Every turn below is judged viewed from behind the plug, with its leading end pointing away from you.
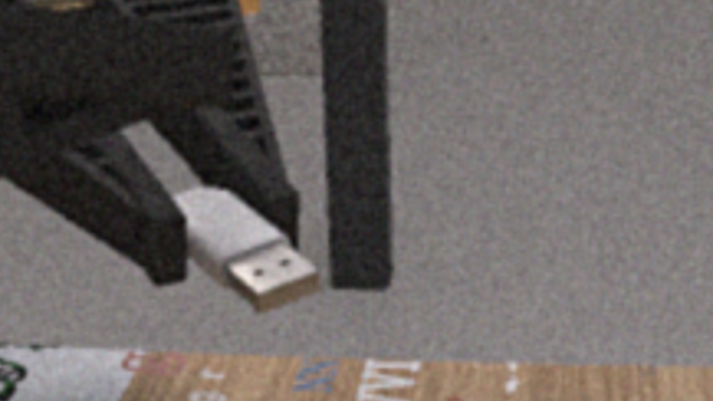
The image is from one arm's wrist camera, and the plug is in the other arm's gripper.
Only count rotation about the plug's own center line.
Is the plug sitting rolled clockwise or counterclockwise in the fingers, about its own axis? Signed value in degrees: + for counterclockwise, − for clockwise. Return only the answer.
-6.2

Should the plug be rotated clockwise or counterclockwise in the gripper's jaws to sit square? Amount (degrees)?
6.2° counterclockwise
